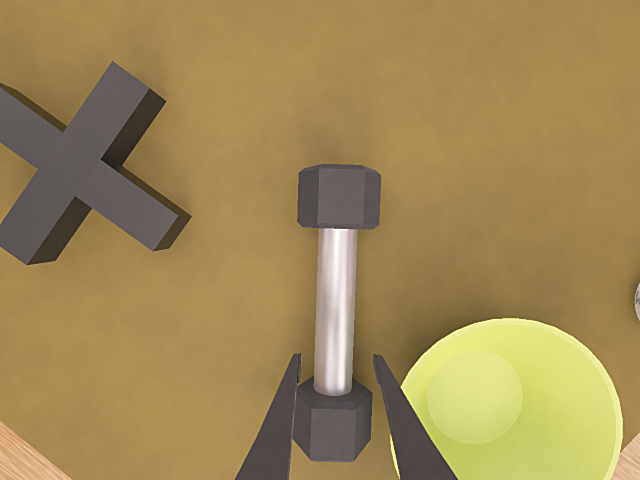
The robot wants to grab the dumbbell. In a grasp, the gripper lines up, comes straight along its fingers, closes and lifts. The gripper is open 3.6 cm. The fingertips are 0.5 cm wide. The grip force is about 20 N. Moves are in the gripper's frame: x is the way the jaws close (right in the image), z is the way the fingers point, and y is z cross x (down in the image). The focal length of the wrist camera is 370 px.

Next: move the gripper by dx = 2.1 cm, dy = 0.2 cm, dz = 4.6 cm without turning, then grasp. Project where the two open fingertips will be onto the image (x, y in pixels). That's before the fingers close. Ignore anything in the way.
(338, 315) and (395, 315)

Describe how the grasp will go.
A finger hits the dumbbell on the way in.
